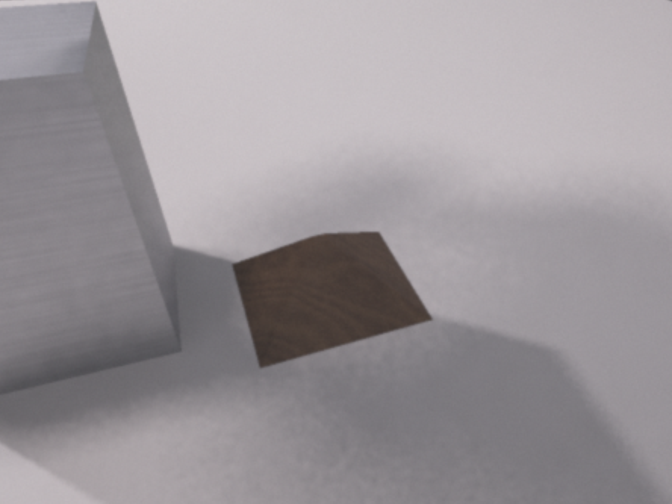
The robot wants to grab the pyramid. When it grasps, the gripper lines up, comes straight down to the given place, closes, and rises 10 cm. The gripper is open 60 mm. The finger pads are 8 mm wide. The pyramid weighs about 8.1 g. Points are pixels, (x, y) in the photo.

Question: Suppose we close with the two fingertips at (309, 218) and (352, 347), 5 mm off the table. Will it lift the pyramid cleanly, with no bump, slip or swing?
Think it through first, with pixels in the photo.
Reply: Way in: clear.
The fingers overlap it by 13 mm from their tips.
They meet a corner or a slope.
That's too steep for friction to hold.
Answer: No.
